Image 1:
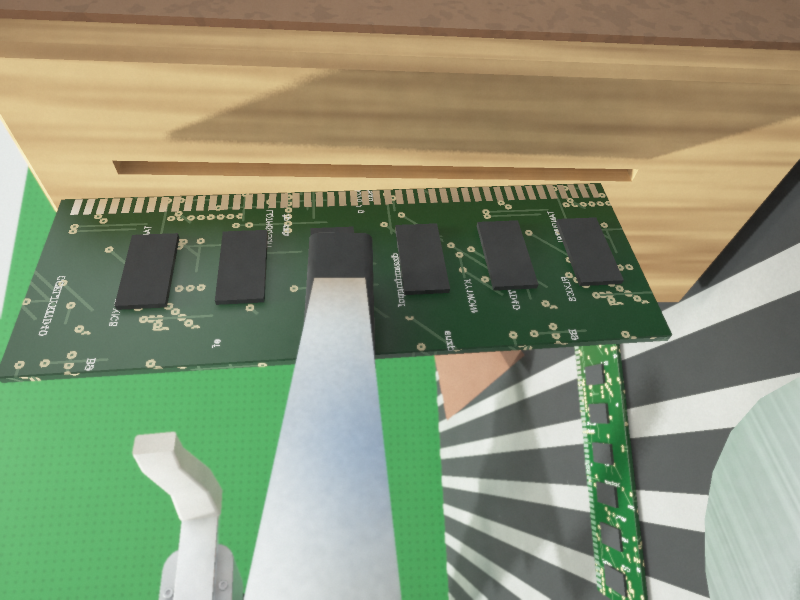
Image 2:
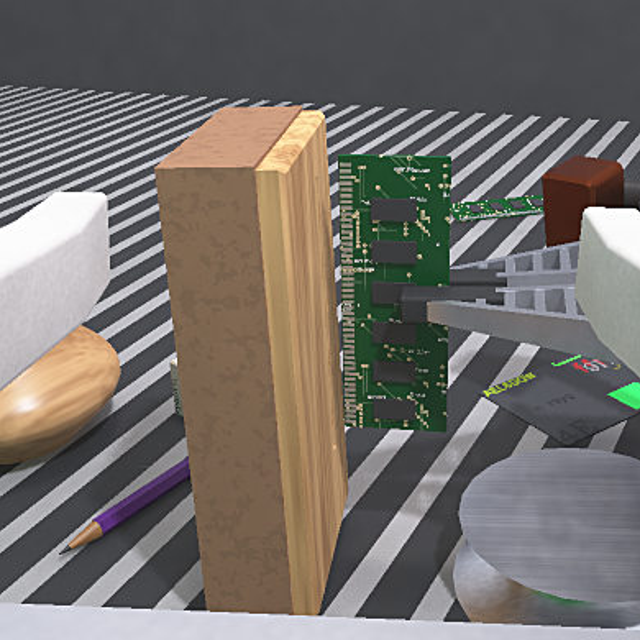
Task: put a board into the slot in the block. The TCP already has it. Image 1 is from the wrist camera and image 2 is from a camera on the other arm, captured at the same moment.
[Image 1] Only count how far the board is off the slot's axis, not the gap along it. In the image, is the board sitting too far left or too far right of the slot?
Left

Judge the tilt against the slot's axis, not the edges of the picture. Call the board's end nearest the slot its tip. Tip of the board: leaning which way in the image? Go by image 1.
Left

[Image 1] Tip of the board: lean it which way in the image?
Right

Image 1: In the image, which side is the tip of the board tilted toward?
Left
